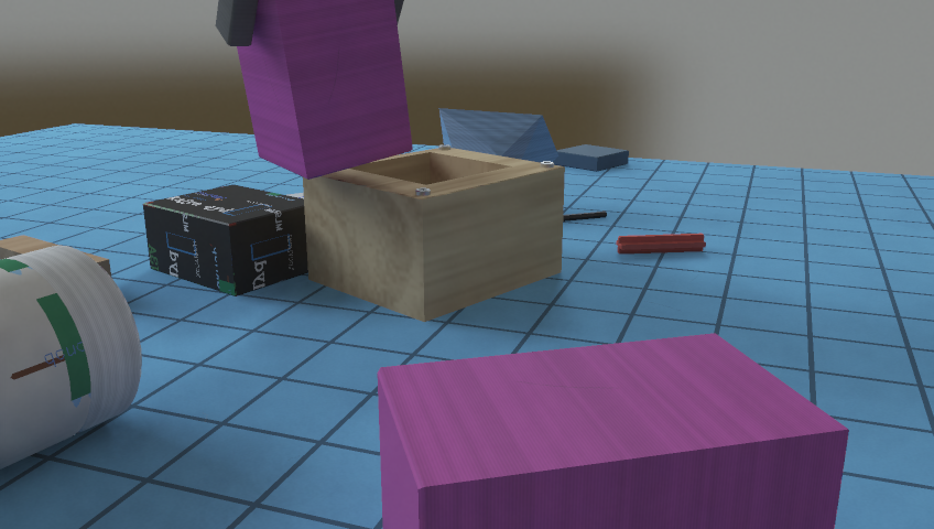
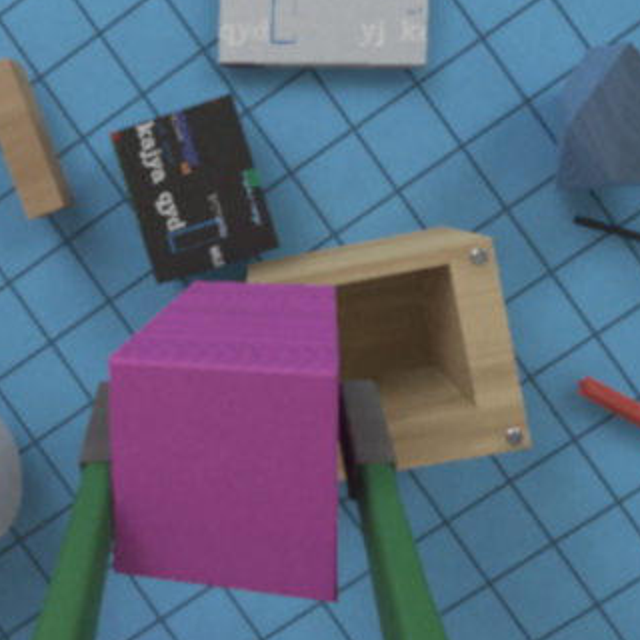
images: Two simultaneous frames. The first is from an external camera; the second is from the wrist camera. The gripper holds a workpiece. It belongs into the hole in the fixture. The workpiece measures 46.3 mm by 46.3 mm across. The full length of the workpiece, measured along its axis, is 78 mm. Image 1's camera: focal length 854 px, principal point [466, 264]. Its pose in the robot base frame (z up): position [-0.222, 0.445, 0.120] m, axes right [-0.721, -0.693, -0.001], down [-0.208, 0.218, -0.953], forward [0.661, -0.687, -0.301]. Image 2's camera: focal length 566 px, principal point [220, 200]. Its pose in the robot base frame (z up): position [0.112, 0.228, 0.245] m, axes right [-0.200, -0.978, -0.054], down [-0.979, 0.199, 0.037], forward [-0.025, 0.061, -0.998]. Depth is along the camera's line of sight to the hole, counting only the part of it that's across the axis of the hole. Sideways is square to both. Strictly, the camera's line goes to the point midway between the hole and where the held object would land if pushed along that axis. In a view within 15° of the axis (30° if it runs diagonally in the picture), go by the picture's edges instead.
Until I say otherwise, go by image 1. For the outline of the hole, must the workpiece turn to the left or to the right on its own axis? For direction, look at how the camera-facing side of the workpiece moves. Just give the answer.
Right

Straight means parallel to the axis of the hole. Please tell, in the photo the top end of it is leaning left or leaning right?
left

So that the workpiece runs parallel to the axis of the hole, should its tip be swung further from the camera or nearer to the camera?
Nearer

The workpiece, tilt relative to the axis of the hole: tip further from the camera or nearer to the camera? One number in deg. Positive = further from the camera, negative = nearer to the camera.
+5

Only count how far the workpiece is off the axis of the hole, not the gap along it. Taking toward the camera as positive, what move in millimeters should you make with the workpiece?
-19.1 mm

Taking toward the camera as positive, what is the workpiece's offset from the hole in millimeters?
19.1 mm

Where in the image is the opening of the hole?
[428, 166]

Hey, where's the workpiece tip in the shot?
[334, 154]

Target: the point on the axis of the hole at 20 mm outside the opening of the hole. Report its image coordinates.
[427, 120]

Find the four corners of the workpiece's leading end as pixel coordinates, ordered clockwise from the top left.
[261, 158], [356, 133], [410, 151], [308, 179]

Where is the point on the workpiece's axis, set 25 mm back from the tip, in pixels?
[324, 93]

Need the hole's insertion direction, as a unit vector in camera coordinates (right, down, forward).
[0.00, 0.95, 0.30]

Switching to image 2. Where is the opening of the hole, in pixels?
[388, 350]

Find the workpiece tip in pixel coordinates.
[263, 351]

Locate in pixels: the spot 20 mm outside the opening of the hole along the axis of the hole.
[403, 370]

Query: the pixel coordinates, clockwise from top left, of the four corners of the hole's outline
[299, 291], [449, 263], [477, 410], [328, 436]

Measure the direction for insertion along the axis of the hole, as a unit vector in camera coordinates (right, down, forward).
[0.05, -0.04, 1.00]

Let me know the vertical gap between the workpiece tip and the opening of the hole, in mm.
9.4 mm

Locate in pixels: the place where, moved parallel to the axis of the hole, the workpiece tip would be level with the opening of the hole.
[263, 343]

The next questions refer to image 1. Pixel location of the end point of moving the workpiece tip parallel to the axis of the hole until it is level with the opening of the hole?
[335, 177]

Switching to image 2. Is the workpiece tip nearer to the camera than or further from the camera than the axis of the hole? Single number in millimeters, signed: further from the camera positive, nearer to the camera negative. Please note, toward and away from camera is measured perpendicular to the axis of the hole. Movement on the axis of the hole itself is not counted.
-19.4

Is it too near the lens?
Yes
